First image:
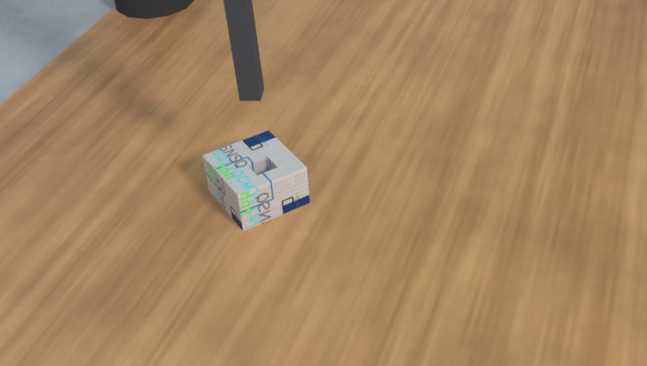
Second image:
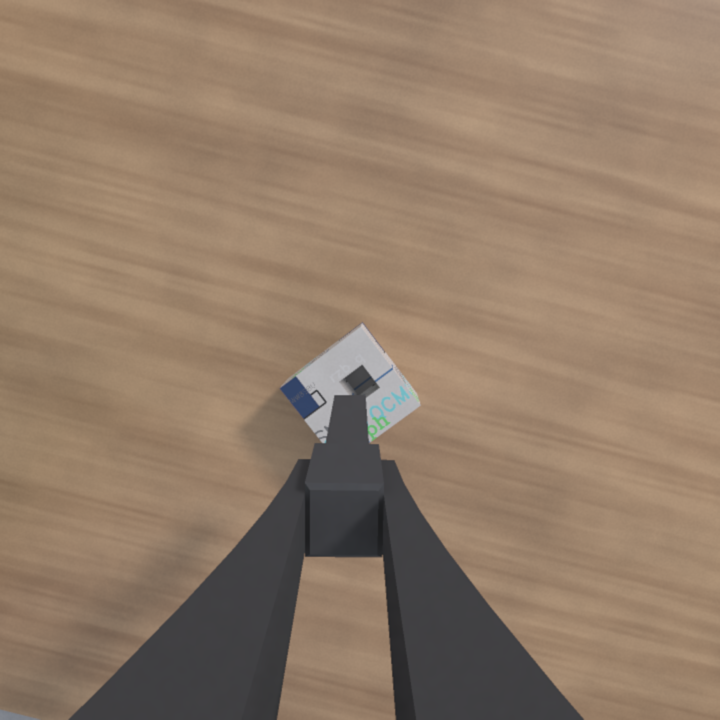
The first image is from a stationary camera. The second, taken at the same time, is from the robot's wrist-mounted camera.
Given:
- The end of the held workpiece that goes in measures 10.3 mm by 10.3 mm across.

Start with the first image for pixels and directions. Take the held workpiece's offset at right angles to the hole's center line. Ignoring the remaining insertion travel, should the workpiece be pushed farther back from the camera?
No.
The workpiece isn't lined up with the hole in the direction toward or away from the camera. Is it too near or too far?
Too far
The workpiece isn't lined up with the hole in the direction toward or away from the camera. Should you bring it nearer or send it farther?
Nearer
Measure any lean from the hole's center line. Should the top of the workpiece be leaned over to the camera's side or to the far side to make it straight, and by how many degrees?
To the far side, 2.0 degrees.
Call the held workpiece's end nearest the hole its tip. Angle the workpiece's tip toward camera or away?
toward
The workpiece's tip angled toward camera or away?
away
